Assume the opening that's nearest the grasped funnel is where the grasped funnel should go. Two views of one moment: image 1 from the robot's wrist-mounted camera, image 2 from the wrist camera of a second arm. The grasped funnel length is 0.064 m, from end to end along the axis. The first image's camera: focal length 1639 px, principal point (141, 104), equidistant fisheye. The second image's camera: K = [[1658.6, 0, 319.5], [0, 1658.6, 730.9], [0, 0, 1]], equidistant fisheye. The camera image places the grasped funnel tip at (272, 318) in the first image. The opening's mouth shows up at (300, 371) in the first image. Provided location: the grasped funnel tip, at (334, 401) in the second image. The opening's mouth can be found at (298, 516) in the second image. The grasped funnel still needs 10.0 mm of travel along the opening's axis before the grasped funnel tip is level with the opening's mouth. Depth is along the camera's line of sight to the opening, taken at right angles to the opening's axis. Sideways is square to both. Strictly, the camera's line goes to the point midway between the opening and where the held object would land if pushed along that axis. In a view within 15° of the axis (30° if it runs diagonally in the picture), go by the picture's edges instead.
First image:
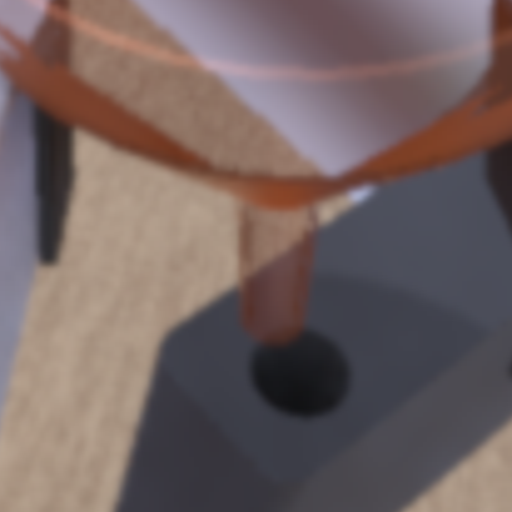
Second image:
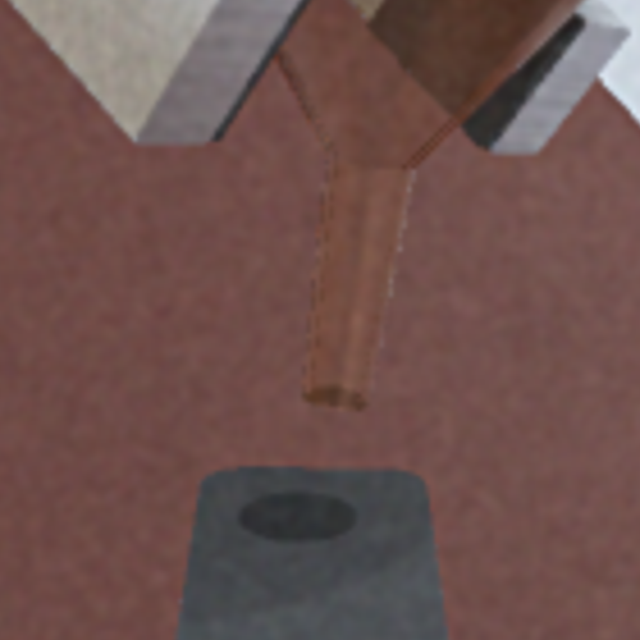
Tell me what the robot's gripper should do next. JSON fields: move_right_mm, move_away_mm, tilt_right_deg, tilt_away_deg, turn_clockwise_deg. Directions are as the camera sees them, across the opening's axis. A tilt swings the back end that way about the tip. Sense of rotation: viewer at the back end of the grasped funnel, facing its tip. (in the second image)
{"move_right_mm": -3.3, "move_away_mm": -3.9, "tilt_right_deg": -7, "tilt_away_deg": -7, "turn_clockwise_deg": 0}
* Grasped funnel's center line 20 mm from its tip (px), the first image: (278, 192)
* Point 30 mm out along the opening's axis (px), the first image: (370, 202)
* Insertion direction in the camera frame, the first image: [-0.14, 0.64, 0.76]
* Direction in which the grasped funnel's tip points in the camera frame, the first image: [0.03, 0.66, 0.75]
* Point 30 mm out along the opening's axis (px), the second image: (299, 200)
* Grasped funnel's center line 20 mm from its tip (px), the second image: (366, 188)
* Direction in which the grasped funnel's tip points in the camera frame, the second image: [-0.14, 0.89, 0.43]
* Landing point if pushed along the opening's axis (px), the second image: (333, 499)
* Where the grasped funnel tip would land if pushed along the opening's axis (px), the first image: (253, 369)

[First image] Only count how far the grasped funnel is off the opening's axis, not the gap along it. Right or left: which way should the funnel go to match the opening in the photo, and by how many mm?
Right, 4.7 mm

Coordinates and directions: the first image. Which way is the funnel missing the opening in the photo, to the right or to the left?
It's missing it to the left.
